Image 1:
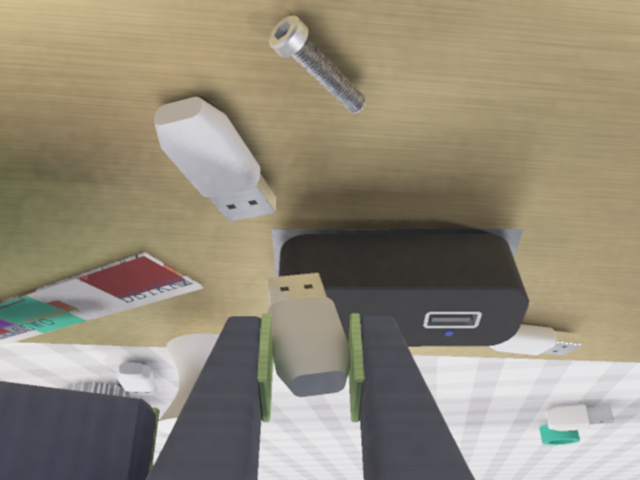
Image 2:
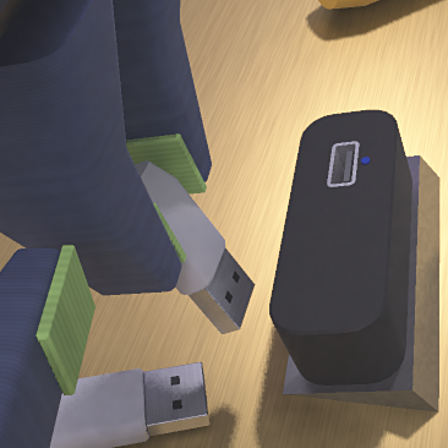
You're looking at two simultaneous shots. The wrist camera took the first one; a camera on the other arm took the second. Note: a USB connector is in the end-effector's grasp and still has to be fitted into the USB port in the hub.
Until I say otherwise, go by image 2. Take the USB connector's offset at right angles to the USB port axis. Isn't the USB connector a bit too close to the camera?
Yes
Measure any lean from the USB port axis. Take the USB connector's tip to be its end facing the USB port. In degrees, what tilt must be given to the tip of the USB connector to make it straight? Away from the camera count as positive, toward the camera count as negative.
+15°
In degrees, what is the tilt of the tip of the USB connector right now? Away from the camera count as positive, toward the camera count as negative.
-15°
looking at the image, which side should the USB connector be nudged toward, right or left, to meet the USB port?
right
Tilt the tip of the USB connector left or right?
Left
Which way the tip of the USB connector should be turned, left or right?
It should be turned to the left.
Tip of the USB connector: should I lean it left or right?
Left.
